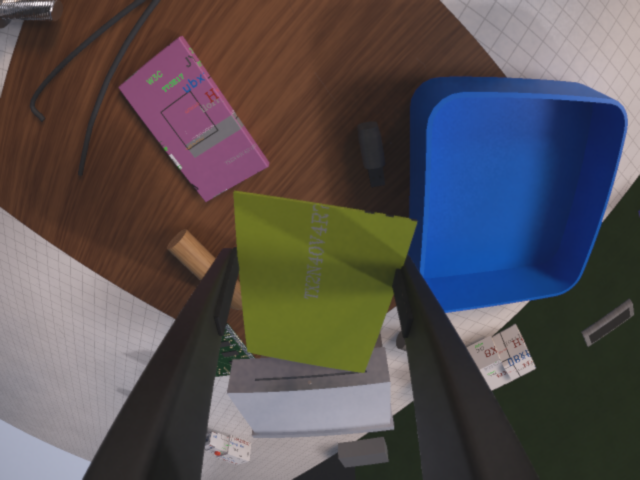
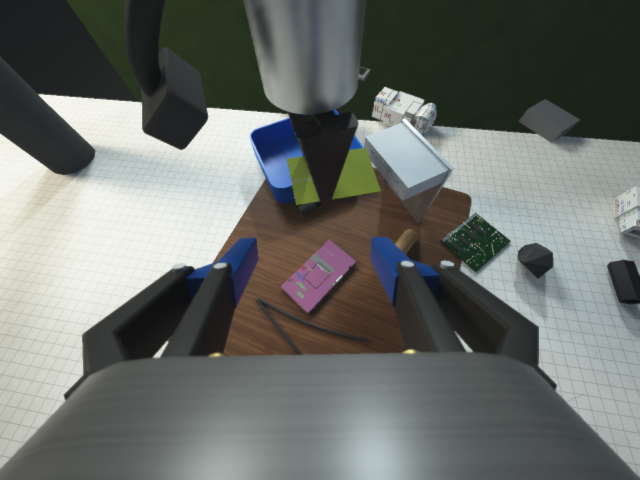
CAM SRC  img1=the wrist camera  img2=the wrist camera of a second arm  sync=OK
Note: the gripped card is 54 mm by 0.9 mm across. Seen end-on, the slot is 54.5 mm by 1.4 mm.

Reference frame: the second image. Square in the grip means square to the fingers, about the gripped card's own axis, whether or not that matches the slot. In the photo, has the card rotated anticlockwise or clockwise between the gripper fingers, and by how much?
It has rotated 9° clockwise between the fingers.
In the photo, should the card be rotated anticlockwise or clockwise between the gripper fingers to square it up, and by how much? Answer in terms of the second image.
It should be rotated 9° anticlockwise between the fingers.
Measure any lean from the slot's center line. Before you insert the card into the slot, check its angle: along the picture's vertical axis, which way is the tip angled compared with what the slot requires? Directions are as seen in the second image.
Down
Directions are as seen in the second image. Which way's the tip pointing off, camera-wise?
Toward the camera.
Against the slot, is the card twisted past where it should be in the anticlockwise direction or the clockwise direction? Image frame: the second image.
clockwise
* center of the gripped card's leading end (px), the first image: (305, 363)
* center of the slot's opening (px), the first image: (309, 376)
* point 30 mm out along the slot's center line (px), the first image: (297, 338)
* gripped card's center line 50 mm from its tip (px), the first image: (314, 290)
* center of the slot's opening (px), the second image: (383, 165)
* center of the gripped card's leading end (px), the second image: (373, 168)
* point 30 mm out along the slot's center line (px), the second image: (358, 175)
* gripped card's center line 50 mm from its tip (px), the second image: (326, 175)
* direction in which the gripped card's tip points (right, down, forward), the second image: [0.97, -0.18, 0.14]
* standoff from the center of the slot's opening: 0.0119 m
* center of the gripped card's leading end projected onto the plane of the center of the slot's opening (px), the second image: (383, 164)
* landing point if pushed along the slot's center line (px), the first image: (309, 376)
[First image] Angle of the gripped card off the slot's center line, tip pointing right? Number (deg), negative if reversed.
-12
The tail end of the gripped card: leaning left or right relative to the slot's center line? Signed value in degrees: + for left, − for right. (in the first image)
-12
